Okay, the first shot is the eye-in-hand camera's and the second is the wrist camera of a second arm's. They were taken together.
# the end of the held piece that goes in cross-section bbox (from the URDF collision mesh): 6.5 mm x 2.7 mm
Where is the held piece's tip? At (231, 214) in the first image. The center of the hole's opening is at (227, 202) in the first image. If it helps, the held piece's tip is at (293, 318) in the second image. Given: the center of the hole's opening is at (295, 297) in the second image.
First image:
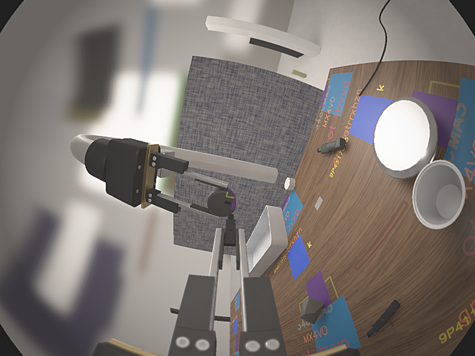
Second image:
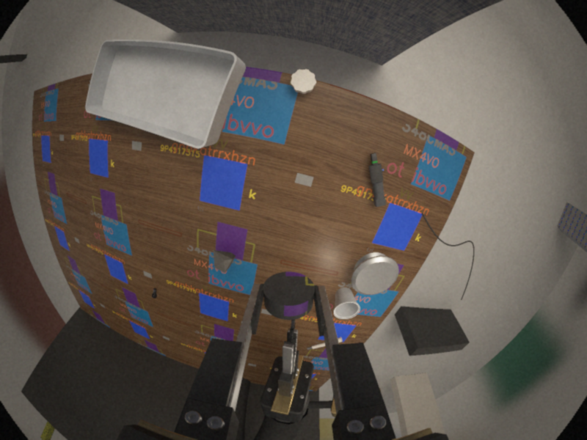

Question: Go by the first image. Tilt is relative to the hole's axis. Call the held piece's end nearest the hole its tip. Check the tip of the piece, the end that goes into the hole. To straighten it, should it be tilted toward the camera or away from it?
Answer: Away from it
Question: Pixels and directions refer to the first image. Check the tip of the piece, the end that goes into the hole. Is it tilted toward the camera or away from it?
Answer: Toward the camera
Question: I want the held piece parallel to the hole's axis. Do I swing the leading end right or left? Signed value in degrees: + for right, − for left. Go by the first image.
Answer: -0.3
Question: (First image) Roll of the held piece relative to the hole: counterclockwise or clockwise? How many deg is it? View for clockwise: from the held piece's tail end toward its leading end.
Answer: Unclear from this view: somewhere between 5.0 degrees counterclockwise and 44.0 degrees counterclockwise. A closer look or another angle would help.
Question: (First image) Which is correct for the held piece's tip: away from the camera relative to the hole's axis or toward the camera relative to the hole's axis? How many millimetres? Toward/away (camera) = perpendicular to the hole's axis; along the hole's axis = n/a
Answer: Away, 0.8 mm
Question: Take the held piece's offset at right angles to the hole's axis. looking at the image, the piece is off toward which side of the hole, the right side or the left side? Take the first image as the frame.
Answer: the right side
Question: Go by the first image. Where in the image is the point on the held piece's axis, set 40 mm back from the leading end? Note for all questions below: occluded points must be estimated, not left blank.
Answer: (230, 238)
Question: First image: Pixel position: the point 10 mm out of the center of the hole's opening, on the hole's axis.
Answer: (227, 206)
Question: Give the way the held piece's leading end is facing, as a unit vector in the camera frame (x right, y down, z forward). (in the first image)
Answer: [-0.01, -0.30, 0.96]
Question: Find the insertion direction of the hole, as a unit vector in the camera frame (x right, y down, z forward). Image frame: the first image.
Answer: [-0.02, -0.26, 0.97]
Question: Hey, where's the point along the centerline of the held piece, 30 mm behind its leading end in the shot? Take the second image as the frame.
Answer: (291, 337)
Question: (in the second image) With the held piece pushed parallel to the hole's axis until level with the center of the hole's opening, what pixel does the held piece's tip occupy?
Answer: (295, 293)
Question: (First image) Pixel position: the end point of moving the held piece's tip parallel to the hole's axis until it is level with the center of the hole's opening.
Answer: (231, 203)
